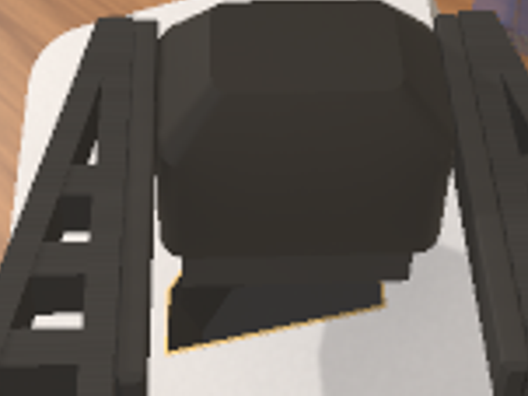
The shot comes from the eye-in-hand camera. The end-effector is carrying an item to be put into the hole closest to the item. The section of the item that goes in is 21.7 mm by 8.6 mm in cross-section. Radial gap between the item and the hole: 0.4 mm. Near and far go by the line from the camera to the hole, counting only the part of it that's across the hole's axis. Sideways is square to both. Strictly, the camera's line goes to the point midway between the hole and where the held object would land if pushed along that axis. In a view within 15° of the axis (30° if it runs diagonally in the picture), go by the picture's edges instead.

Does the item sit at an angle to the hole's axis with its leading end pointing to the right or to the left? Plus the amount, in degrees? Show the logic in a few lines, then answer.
Leading end at (293, 240)
20 mm back along its center line: (300, 114)
If it were straight, that would be at (221, 134)
The difference has a component of 76.0 px to the right
At about 11.56 px/mm, that's 76.0 / 11.56 = 6.6 mm
Its top leans asin(6.6 / 20) = 19° that way, so its leading end points to the left
=> left, 19°

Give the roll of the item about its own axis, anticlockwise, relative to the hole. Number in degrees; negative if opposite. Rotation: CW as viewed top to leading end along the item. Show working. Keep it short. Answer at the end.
Across its leading end, its midline runs from (182, 242) to (402, 237)
Matched to the hole, that would run from (182, 242) to (402, 237)
So it's rolled about 0°
=> 0

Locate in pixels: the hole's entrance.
(271, 278)

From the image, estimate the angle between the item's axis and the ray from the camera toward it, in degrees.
30°

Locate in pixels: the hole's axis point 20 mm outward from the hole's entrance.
(199, 179)

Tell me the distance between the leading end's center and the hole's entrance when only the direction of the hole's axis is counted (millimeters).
6.0 mm

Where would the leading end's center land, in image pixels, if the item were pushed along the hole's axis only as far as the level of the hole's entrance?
(312, 268)
